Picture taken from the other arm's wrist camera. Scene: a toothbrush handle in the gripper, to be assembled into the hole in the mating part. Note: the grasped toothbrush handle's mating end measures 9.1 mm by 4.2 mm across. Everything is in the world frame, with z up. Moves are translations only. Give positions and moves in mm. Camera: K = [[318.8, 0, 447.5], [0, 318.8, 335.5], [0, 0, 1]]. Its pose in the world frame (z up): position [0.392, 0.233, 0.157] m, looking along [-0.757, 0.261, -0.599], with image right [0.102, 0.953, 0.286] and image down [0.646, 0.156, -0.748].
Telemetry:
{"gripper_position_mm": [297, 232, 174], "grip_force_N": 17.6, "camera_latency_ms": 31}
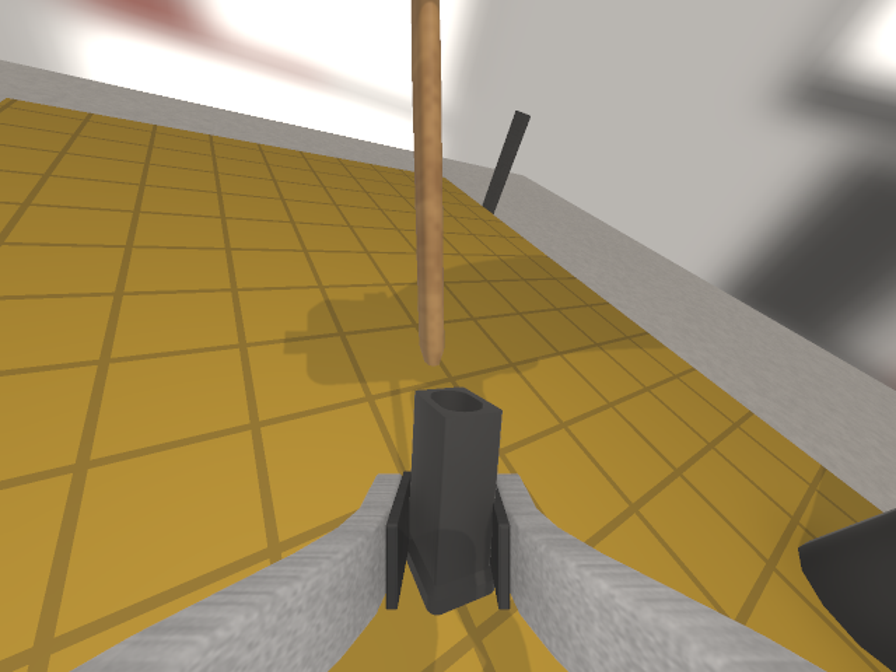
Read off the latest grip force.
17.6 N

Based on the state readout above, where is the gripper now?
[297, 232, 174]
